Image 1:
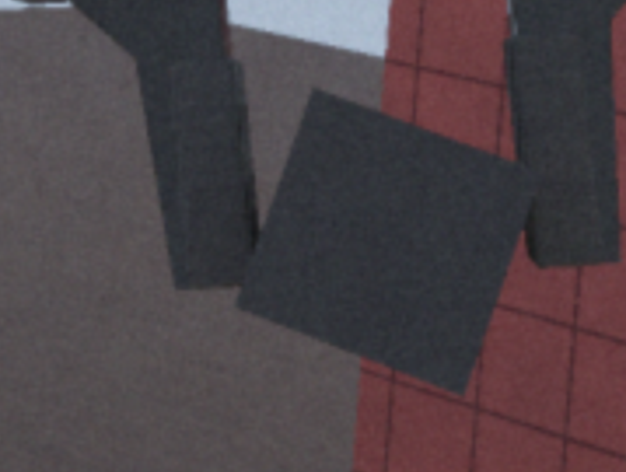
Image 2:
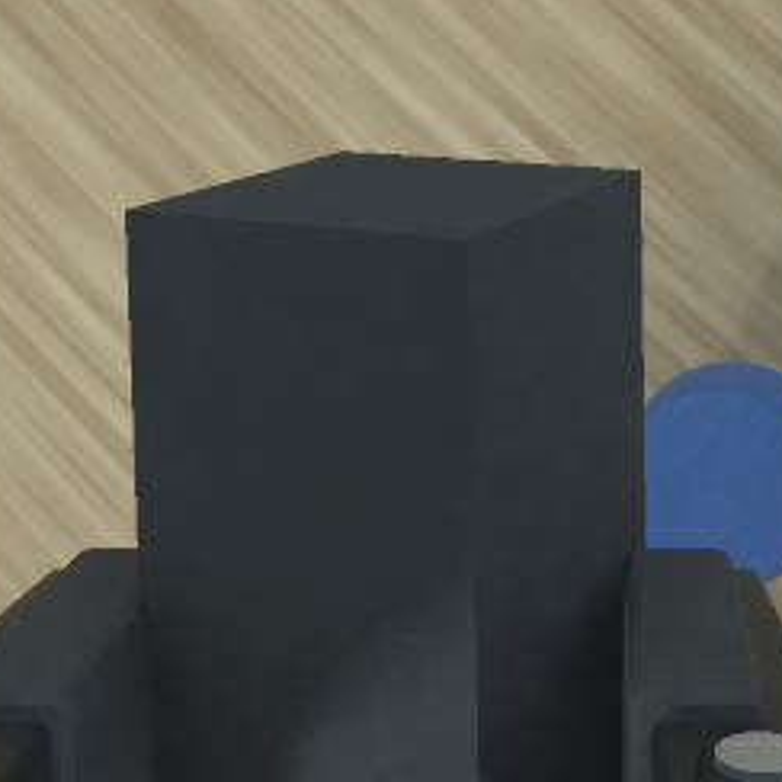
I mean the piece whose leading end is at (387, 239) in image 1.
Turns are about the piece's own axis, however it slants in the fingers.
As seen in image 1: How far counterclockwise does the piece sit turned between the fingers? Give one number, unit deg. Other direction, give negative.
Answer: -25
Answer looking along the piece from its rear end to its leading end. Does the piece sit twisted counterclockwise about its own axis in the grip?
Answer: Yes
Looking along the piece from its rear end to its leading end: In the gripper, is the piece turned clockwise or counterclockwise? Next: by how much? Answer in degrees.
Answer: Counterclockwise, 25 degrees
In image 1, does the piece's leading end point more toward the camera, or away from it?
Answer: Toward
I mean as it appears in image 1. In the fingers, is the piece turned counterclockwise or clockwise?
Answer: Clockwise
